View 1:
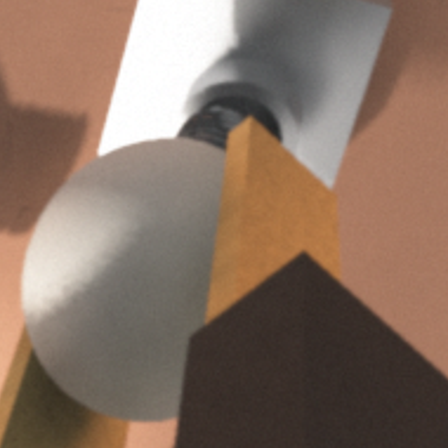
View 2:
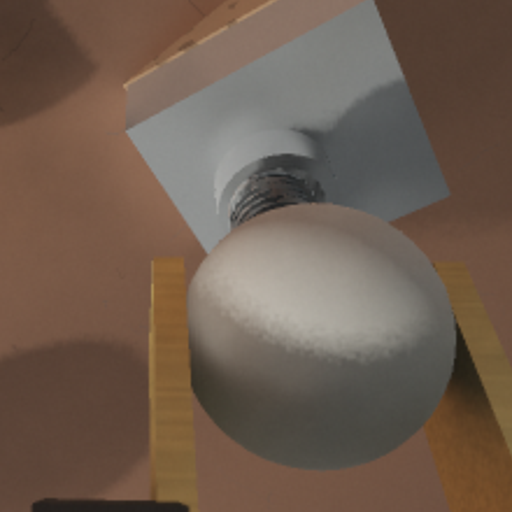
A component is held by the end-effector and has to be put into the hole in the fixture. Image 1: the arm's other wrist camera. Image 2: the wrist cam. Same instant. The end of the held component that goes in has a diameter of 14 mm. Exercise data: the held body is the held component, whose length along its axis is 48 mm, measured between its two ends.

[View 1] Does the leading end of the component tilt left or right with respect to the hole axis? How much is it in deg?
Right, 5°

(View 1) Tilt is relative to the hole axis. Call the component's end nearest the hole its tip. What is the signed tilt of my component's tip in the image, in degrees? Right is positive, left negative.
5°

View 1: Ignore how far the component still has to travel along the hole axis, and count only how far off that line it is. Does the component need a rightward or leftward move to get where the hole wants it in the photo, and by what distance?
Rightward, 2 mm

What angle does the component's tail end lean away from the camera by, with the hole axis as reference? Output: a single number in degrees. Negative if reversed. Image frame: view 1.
-3

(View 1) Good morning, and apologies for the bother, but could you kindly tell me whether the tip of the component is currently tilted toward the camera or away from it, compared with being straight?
Away

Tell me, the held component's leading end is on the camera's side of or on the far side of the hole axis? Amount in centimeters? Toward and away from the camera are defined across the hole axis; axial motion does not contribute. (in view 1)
Far side, 0.1 cm
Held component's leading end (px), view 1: [218, 147]
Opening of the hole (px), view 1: [236, 137]
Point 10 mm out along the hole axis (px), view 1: [226, 174]
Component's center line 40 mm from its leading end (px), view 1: [139, 313]
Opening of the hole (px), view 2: [279, 207]
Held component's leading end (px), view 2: [271, 209]
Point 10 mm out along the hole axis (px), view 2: [288, 244]
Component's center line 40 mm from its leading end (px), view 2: [325, 378]
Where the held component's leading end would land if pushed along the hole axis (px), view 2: [268, 199]
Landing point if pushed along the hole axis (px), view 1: [221, 138]
